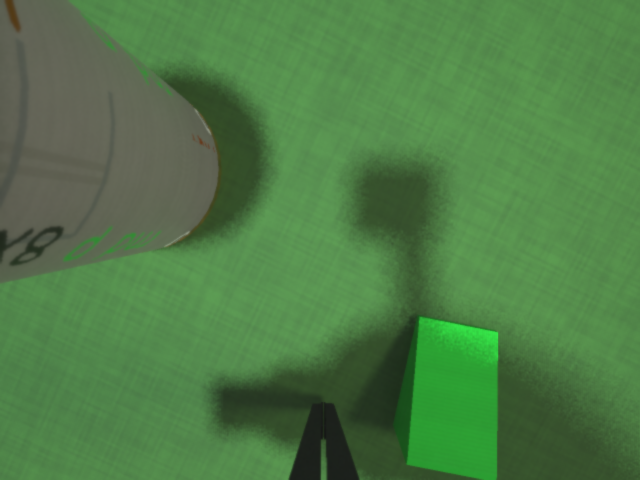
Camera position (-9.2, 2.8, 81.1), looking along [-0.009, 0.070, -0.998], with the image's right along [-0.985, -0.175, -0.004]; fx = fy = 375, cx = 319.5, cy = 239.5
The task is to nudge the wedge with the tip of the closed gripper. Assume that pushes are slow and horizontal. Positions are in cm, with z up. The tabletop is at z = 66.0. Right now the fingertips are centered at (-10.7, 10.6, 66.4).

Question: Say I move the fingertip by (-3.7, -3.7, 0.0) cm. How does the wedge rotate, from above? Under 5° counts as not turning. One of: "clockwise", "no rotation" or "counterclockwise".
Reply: clockwise
